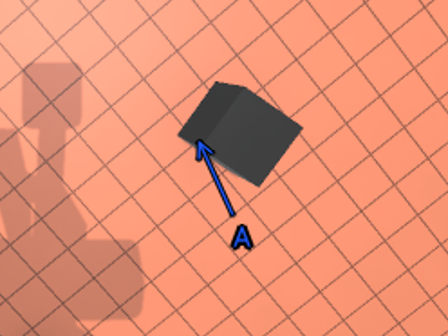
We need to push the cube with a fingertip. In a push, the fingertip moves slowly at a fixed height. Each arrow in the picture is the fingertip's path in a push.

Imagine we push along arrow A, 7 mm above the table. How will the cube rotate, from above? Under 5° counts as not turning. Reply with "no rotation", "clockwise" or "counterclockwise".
clockwise
